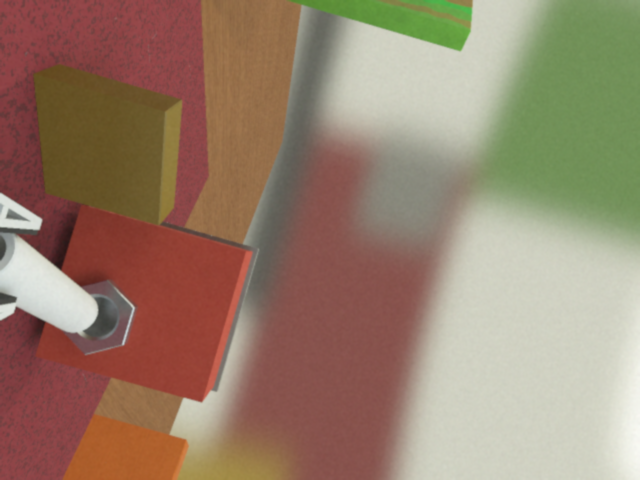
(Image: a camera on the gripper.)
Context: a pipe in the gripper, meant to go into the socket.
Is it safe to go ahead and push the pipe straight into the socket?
No. Tilt the pipe's rear end 16.3 deg toward the bottom of the picture and 12.6 deg away from the viewer, pivoting on its leading end. Shift the pipe 5 mm toward the bottom of the picture and 5 mm away from the viewer. Then push it straight in.

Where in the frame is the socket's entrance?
(96, 317)

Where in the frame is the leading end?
(76, 312)

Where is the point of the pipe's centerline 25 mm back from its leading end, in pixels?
(55, 298)

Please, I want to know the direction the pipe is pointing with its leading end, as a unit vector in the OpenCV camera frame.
[-0.15, 0.35, 0.92]

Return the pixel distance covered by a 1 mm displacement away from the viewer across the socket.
2.0

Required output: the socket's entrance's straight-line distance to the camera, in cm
26.2 cm

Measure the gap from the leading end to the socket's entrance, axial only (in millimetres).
28

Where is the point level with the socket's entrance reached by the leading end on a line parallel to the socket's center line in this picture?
(103, 305)
